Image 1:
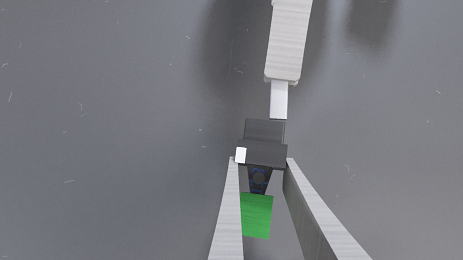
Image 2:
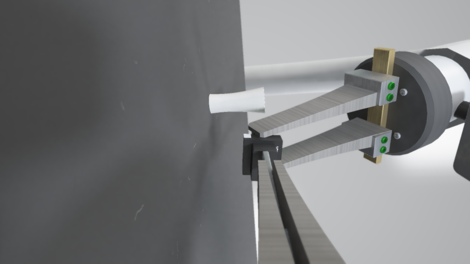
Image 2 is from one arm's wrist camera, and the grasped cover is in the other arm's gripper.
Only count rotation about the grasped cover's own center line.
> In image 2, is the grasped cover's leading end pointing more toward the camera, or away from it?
Toward
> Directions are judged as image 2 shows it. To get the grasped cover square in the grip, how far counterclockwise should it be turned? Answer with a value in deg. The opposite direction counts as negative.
7.3
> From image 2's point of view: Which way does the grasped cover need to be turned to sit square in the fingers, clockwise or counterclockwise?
Counterclockwise
